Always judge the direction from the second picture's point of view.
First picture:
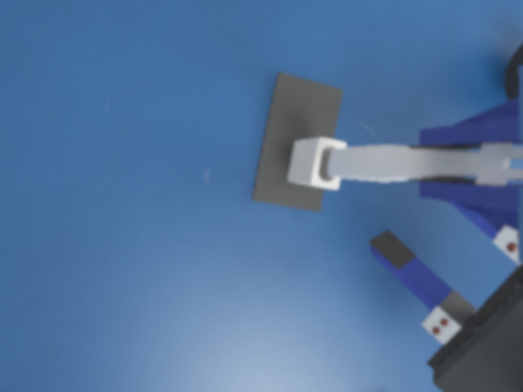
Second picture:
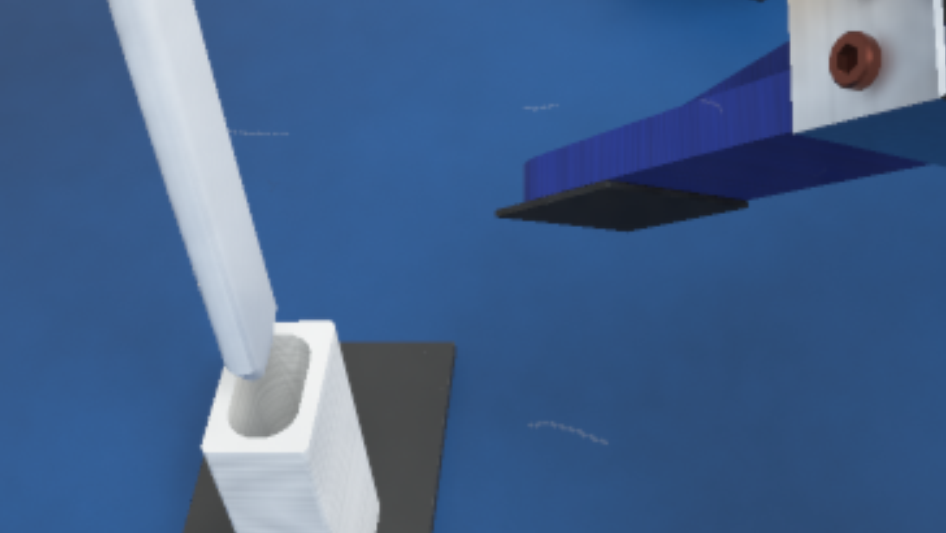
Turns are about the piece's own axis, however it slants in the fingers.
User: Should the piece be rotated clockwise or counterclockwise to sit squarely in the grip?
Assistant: Counterclockwise
